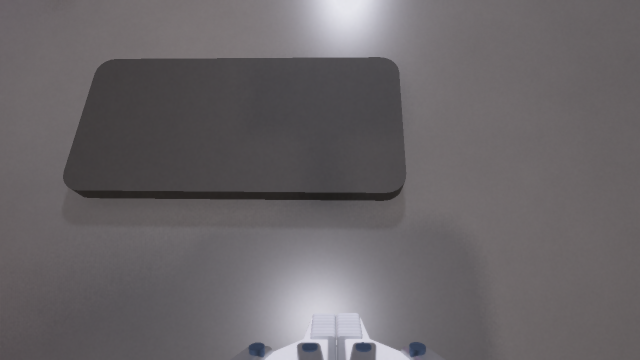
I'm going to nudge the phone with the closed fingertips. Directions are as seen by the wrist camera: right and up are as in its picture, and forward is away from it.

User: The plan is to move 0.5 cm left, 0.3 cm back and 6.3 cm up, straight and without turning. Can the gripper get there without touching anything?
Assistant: Yes

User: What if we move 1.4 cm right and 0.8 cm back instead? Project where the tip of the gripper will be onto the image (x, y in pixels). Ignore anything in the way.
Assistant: [379, 346]

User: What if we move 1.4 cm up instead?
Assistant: [337, 296]

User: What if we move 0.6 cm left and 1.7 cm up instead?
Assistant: [318, 288]
